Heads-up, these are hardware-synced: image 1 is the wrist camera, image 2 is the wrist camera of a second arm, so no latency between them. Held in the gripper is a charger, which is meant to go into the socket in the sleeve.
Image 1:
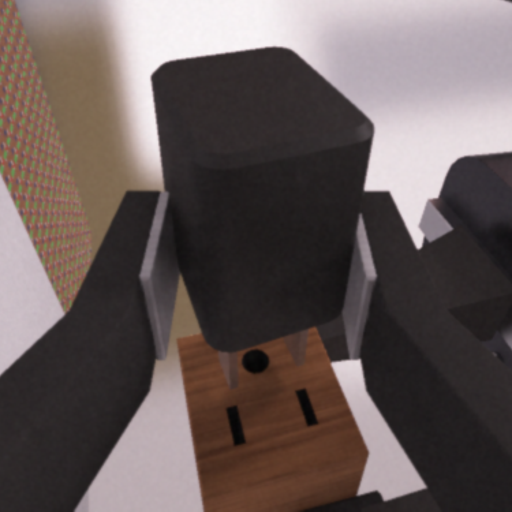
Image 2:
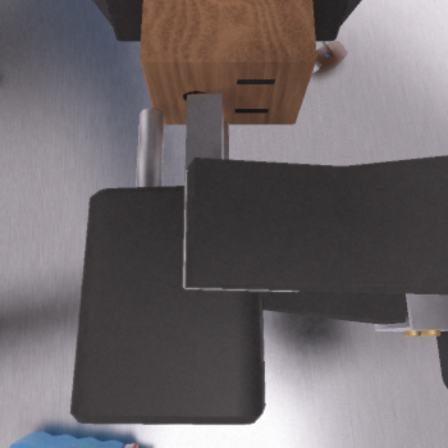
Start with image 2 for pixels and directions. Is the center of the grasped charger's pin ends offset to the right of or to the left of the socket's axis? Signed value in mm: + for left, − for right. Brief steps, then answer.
Leading end at [182, 110], socket at [227, 97]
Gap along the axis ≈ 2.8 mm
Pushed straight in, it lands at [183, 97]
Its miss has a component of 43.9 px left
Scale that way ≈ 5.2 px/mm
Offset = 43.9 / 5.2 = 8.4 mm
Final answer: +8.4
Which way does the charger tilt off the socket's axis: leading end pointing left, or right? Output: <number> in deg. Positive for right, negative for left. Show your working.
Leading end at [182, 110]
50 mm back along its center line: [175, 401]
If it were straight, that would be at [175, 401]
The difference has a component of 0.0 px left
At about 6.4 px/mm, that's 0.0 / 6.4 = 0.0 mm
Its tail end leans asin(0.0 / 50) = 0° that way
Final answer: 0
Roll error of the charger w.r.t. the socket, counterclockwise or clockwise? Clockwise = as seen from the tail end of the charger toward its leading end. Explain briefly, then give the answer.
Across its leading end, its midline runs from [140, 112] to [225, 108]
Matched to the socket, that would run from [139, 110] to [225, 110]
So it's rolled about 6° counterclockwise
Final answer: Counterclockwise
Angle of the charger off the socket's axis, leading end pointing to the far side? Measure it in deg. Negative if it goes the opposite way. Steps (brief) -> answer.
Leading end at [182, 110]
50 mm back along its center line: [175, 401]
If it were straight, that would be at [175, 401]
The difference has a component of 0.2 px to the near side
At about 0.6 px/mm, that's 0.2 / 0.6 = 0.3 mm
Its tail end leans asin(0.3 / 50) = 0° that way
Final answer: 0
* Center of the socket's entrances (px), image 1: [263, 389]
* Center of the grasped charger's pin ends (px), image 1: [251, 340]
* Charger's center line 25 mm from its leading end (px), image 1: [252, 245]
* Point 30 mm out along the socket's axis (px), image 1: [266, 274]
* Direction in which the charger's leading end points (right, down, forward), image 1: [-0.01, 0.80, 0.60]
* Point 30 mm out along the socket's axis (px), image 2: [228, 254]
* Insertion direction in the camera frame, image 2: [0.00, -0.93, 0.37]
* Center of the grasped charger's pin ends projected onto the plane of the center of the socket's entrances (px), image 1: [251, 349]
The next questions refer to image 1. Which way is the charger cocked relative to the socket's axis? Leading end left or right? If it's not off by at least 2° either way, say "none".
none
